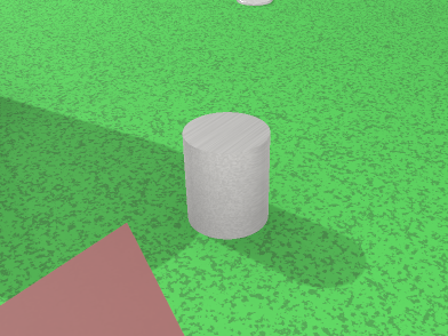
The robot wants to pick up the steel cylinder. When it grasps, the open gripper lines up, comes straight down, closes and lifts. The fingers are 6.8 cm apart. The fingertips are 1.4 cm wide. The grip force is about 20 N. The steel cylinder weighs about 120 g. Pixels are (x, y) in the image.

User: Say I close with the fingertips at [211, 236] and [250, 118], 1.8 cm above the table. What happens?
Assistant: It's held firmly, and lifts cleanly.
